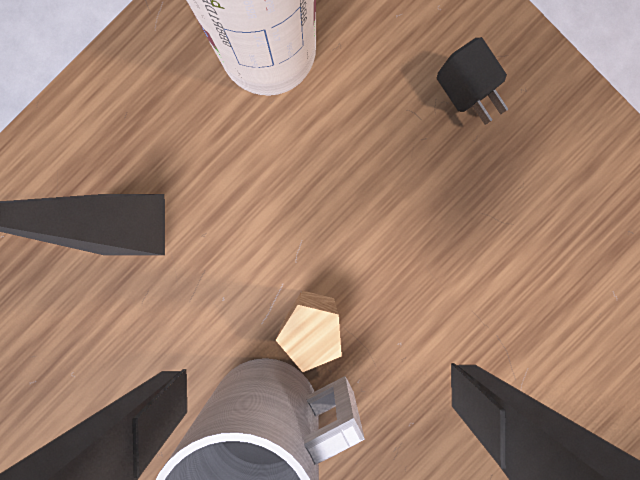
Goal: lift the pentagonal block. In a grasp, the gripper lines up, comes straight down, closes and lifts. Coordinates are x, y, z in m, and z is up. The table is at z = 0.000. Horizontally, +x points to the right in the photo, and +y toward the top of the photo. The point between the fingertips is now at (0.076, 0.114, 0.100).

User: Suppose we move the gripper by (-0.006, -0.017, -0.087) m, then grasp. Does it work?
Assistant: Yes.
